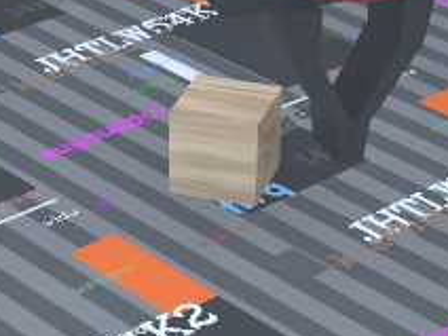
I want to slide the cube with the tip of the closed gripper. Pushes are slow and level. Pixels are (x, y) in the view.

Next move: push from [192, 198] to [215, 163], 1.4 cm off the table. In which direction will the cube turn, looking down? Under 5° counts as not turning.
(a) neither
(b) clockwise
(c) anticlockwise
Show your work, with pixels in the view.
In the view, it goes mostly up.
The center of mass is at [225, 139]. Projected to the push's height, it's at [225, 147].
The push's line passes through the center of mass.
Pushing up, through the center of mass, slides it with almost no turn.
Answer: a
